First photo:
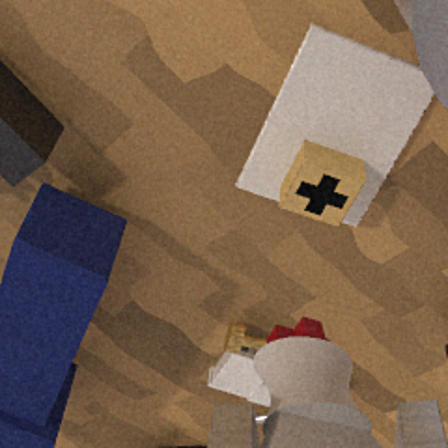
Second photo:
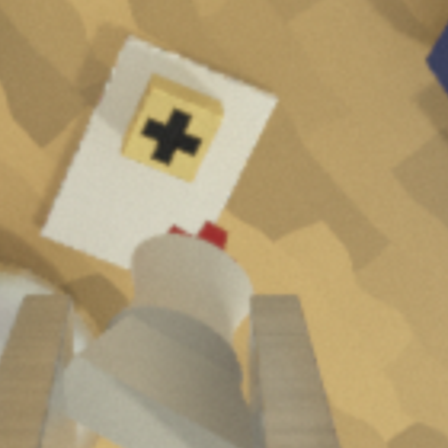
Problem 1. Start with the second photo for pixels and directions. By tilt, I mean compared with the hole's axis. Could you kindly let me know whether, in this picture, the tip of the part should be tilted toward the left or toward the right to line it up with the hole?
The tip should be tilted toward the left.

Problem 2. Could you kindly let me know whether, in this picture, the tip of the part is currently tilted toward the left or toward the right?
The tip is tilted toward the right.

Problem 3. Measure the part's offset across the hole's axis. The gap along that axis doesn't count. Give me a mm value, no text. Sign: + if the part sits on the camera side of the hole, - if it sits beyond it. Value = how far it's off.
1.2

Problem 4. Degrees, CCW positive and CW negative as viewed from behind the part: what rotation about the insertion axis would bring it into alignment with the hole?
6°

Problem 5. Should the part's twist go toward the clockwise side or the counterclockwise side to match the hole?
counterclockwise

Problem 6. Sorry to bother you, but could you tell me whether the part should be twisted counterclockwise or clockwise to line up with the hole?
Counterclockwise

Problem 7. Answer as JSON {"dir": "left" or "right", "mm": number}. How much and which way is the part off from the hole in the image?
{"dir": "right", "mm": 5.2}

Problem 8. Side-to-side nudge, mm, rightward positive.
-5.2 mm

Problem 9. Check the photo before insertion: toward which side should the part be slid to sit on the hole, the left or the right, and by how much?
The left, 5.2 mm

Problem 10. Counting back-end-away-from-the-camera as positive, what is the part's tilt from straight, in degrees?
5 degrees

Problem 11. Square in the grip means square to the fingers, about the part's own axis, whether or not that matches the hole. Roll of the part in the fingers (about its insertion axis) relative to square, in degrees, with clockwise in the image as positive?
30°

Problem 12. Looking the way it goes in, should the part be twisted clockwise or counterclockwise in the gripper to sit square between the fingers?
It should be twisted counterclockwise in the gripper.

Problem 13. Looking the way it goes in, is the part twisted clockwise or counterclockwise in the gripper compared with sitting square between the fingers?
It's twisted clockwise in the gripper.
